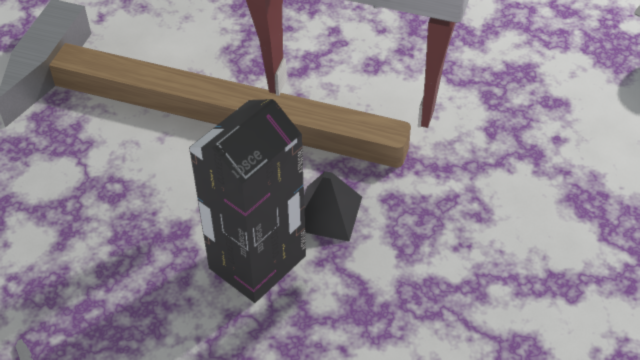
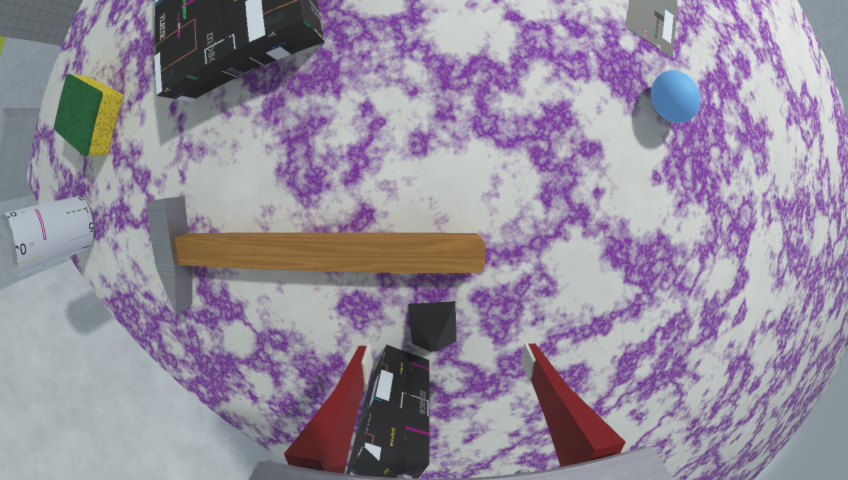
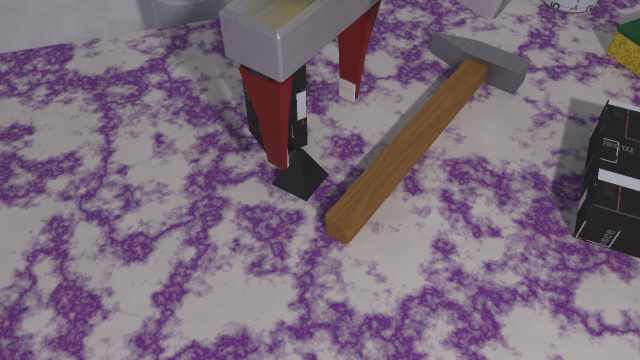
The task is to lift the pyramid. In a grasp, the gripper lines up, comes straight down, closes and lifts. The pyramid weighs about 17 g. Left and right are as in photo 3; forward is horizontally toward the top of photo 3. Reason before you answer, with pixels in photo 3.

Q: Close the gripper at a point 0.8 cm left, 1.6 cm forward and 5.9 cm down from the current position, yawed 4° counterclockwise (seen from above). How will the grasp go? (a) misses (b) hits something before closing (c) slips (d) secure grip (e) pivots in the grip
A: Open fingertips: (278, 198) and (331, 136)
Their height above the table: 2.1 cm
Way in: clear.
The fingers overlap it by 1.7 cm from their tips.
Width at the pads: 1.7 cm
Once gripped, the pads press on it about 25° from head-on.
Weight: about 17 g
Center of mass: (300, 171), 0.4 cm horizontally from the middle of where it's gripped
The pads can hold that.
Answer: d
